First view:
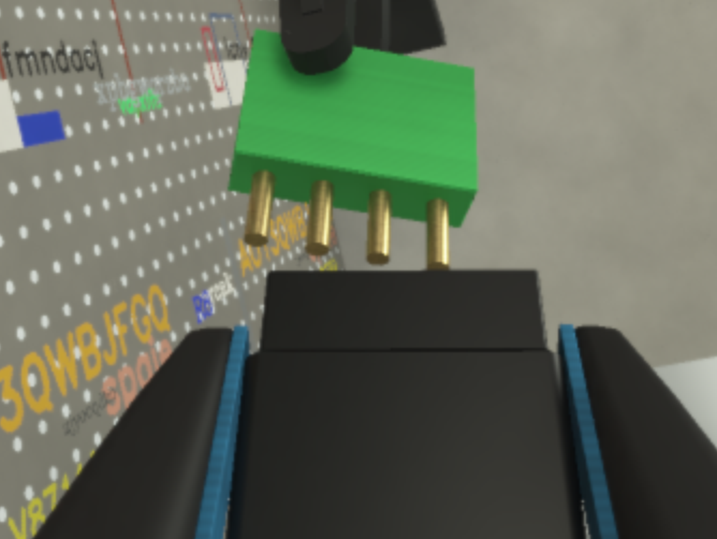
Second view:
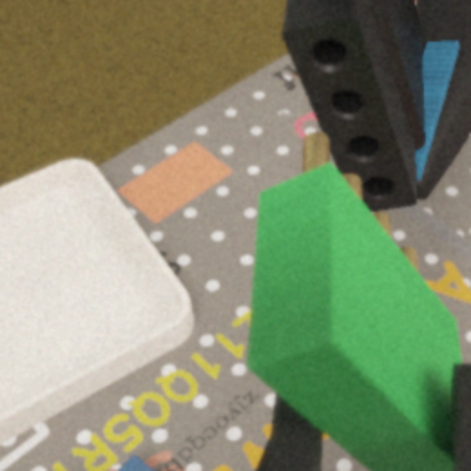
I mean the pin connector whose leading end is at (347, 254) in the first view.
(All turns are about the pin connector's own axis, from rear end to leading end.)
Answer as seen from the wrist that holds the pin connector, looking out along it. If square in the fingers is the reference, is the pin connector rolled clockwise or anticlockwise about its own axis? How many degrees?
28° anticlockwise
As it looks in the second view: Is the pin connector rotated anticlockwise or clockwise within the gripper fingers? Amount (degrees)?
28° anticlockwise
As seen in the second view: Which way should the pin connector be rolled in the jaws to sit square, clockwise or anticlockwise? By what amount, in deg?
28° clockwise
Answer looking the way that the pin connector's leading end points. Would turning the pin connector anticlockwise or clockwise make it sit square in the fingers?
Clockwise
